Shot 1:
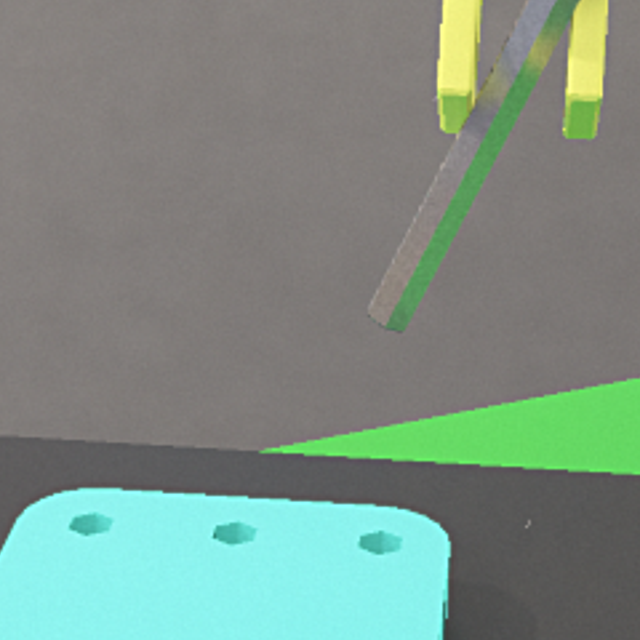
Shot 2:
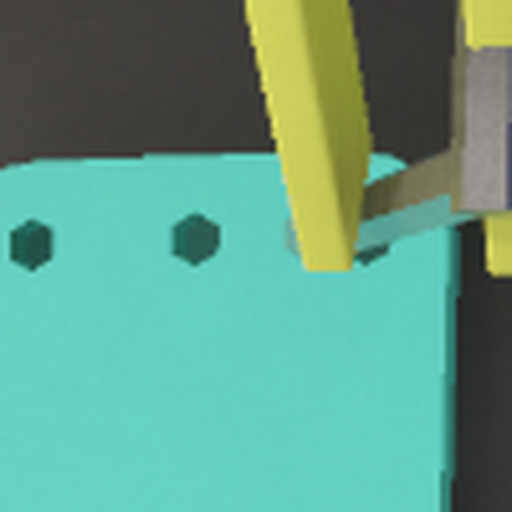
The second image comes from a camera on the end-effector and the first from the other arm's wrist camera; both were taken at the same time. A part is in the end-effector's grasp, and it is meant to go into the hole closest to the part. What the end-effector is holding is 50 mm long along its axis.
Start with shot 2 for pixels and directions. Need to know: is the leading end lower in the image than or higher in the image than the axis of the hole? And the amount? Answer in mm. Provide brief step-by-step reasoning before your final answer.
Leading end at (310, 235), hole at (365, 238)
Gap along the axis ≈ 29.3 mm
Pushed straight in, it lands at (366, 250)
Its miss has a component of 12.3 px down in the image
Scale that way ≈ 9.73 px/mm
Offset = 12.3 / 9.73 = 1.3 mm
Answer: lower, 1.3 mm
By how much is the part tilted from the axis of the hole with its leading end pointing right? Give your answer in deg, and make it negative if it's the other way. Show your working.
Leading end at (310, 235)
50 mm back along its center line: (506, 168)
If it were straight, that would be at (148, 196)
The difference has a component of 344.7 px right
At about 16.6 px/mm, that's 344.7 / 16.6 = 20.8 mm
Its rear end leans asin(20.8 / 50) = 25° that way, so its leading end points left
Answer: -25
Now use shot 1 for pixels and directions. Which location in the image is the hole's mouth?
(380, 542)
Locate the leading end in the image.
(385, 320)
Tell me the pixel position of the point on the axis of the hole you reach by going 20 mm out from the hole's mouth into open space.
(384, 391)
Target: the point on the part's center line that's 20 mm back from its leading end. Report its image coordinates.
(468, 162)
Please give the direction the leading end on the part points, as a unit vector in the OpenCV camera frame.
[-0.42, 0.76, 0.49]
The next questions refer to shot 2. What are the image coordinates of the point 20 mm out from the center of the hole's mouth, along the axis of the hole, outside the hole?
(329, 227)
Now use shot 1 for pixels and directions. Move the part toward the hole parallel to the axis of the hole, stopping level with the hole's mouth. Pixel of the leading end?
(379, 548)
